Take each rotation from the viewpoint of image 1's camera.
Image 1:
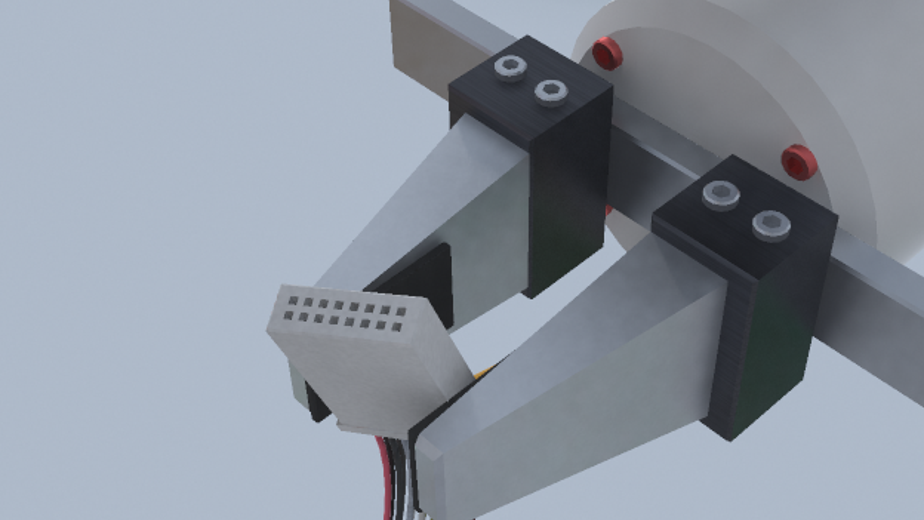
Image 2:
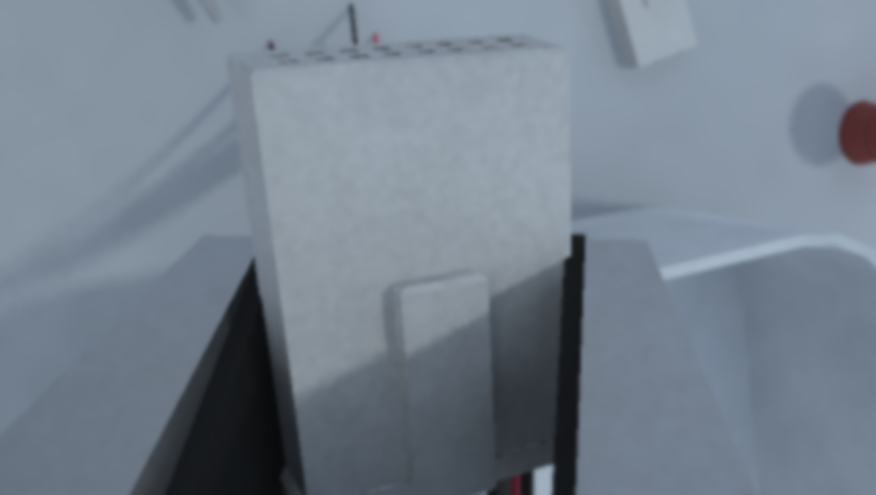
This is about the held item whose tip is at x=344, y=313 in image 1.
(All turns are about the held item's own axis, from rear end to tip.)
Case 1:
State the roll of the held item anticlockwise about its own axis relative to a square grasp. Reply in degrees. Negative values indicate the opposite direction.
30
